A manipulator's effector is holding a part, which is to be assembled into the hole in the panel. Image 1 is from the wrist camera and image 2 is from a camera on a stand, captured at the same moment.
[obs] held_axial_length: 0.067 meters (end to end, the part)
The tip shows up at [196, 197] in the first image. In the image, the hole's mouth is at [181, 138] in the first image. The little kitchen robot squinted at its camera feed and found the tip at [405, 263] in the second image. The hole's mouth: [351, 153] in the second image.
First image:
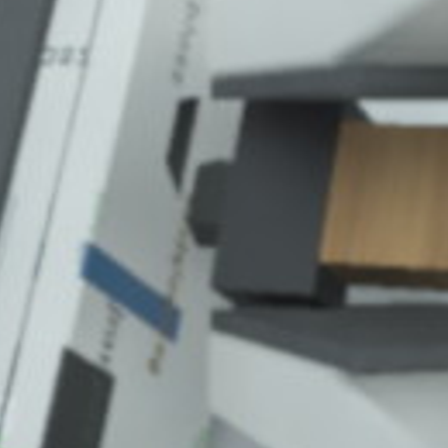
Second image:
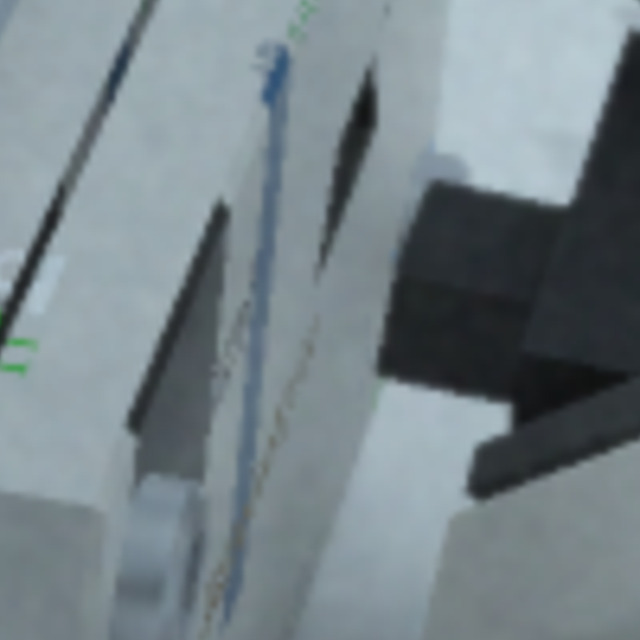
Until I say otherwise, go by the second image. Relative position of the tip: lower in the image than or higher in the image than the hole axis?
Lower
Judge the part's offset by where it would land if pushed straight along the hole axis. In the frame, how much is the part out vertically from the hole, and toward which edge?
3.2 mm, toward the bottom edge
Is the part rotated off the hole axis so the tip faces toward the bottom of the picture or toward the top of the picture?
Up
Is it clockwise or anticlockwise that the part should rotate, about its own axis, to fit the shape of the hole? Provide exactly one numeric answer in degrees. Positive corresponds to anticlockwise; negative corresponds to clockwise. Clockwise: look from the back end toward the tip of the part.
-3
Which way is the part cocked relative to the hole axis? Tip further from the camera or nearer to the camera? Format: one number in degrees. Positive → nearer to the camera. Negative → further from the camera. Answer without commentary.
+1
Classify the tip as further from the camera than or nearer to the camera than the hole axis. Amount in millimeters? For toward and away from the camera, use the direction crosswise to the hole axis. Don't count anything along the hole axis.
Nearer, 5.1 mm
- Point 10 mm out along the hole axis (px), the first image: [273, 139]
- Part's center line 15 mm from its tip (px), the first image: [342, 204]
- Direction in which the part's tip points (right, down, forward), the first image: [-0.93, -0.03, 0.37]
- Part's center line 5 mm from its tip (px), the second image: [557, 295]
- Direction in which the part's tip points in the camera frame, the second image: [-0.98, -0.20, 0.09]
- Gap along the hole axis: 2.9 mm
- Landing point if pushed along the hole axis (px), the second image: [316, 248]
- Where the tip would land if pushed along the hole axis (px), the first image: [169, 197]
